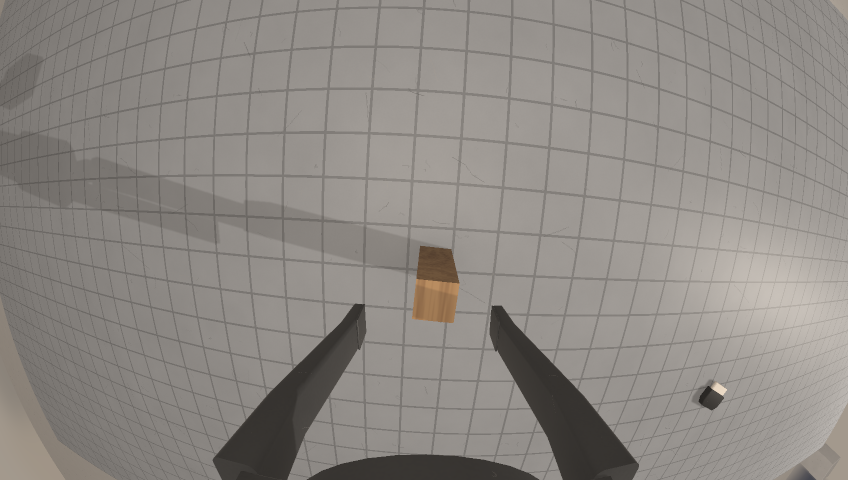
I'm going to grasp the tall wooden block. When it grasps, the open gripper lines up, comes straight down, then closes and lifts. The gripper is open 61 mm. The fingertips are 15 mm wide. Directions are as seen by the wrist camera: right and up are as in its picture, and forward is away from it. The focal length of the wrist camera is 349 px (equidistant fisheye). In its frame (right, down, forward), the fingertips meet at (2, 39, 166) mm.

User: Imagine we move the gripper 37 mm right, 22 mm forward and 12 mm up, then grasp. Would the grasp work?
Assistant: No.

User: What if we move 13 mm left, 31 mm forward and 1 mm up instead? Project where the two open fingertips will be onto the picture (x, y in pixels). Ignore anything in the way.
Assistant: (352, 304) and (458, 306)

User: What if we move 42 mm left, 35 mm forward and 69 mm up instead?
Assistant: (306, 189) and (407, 187)

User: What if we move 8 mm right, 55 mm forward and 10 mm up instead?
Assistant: (392, 284) and (487, 285)

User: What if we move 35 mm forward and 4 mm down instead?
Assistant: (375, 311) and (479, 313)
